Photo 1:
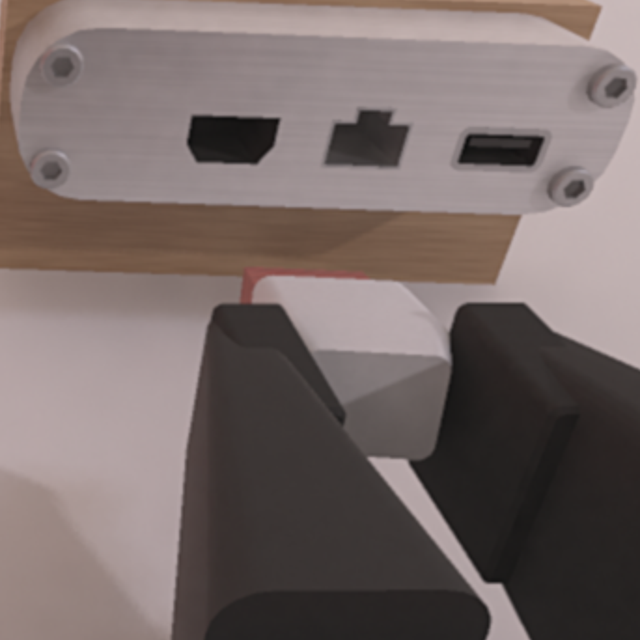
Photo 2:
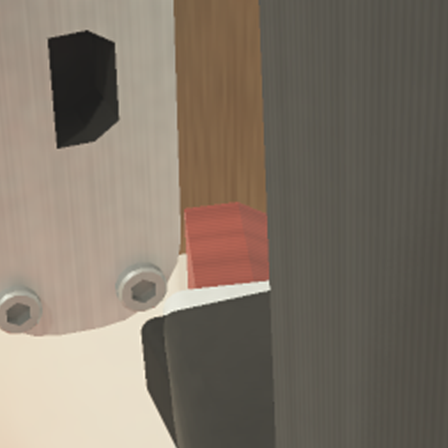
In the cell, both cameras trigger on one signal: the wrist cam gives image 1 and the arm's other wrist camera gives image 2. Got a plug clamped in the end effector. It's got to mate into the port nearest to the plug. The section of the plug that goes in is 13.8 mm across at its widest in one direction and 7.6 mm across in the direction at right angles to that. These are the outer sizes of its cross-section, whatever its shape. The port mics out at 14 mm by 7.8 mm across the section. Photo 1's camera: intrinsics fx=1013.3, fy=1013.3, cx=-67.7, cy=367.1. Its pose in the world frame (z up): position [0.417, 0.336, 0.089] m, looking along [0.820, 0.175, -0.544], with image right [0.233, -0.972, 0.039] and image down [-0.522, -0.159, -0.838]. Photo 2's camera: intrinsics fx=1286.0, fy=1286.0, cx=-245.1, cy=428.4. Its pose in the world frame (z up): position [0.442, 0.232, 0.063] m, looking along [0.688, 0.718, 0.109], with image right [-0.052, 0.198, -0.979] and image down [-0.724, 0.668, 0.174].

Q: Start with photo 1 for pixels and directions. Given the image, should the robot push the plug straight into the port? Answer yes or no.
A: No. Tilt the plug's rear end 7.8° right and 11.4° toward the bottom of the picture, pivoting on its tip. Turn it 2.3° clockwise, as seen from its rear end. Move the plug 2.6 mm right and 3.3 mm toward the top of the picture. Then guide it straight in.
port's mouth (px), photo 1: (231, 140)
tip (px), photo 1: (298, 298)
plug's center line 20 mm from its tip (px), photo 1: (336, 356)
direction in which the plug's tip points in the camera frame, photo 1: [0.13, -0.36, 0.92]
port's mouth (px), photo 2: (84, 88)
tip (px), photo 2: (229, 264)
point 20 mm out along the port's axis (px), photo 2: (125, 148)
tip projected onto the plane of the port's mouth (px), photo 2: (114, 102)
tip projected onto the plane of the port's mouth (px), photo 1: (211, 160)
